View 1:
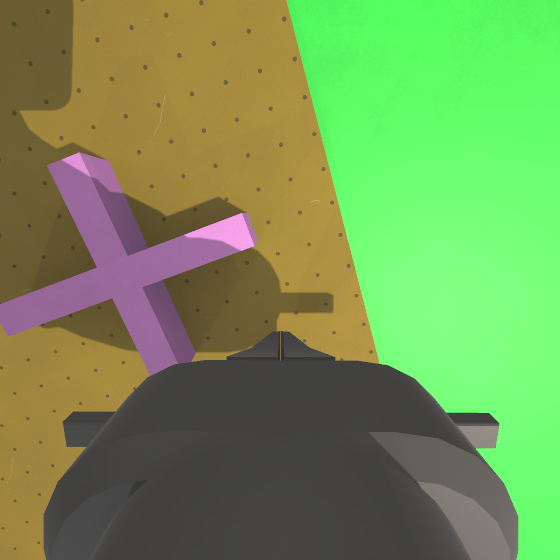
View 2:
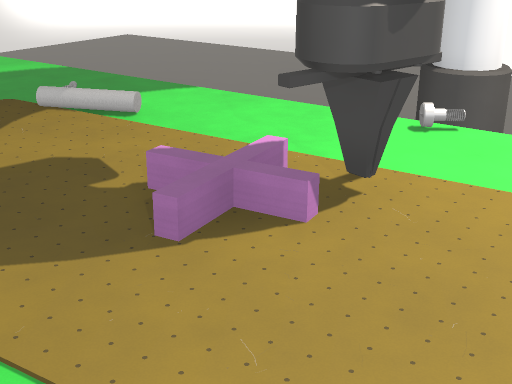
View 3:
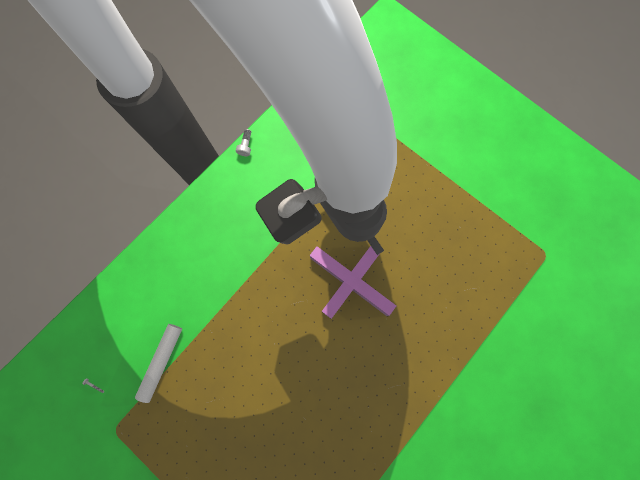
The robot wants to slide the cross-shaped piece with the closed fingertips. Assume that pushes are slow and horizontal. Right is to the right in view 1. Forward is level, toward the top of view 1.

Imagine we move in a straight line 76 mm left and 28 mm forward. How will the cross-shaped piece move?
It slides, and turns clockwise by about 20° (seen from above).

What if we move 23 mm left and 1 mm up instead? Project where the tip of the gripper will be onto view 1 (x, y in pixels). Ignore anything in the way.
[234, 345]

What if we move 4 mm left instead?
[272, 345]

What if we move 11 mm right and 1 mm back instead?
[303, 346]
